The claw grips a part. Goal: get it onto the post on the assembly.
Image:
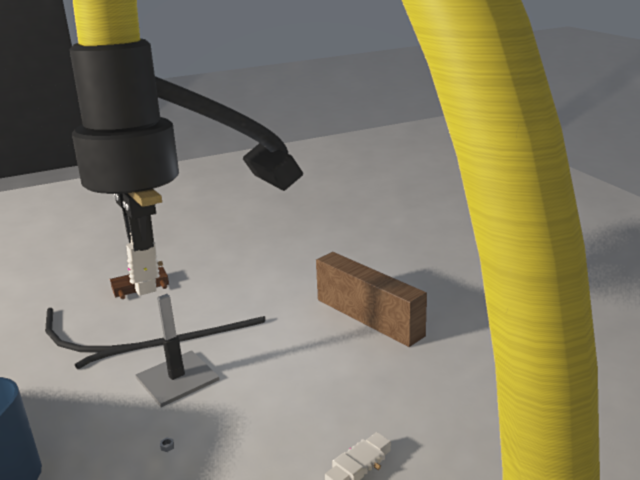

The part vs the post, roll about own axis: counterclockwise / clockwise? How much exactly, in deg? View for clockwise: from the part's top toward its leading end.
7 degrees clockwise
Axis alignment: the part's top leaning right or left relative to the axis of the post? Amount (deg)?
3 degrees right
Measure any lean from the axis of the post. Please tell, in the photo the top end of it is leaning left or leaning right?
right
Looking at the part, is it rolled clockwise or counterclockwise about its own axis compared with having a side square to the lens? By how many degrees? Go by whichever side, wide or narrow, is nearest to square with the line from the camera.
14 degrees counterclockwise
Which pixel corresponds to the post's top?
x=163, y=295
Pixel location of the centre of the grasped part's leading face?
x=146, y=290
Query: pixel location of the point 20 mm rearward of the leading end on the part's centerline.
x=143, y=269
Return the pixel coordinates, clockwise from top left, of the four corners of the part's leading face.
x=135, y=290, x=152, y=286, x=156, y=291, x=139, y=295
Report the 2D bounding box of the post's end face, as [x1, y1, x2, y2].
[157, 293, 168, 298]
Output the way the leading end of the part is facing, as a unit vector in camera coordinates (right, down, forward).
[-0.03, 0.89, 0.46]
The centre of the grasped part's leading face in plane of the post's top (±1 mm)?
No
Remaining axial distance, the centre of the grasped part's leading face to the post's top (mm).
7 mm
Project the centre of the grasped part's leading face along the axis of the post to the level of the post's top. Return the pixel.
x=147, y=297
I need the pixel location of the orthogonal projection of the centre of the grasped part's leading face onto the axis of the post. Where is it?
x=162, y=288
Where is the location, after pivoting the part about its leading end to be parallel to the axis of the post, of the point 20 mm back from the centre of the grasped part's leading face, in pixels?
x=142, y=269
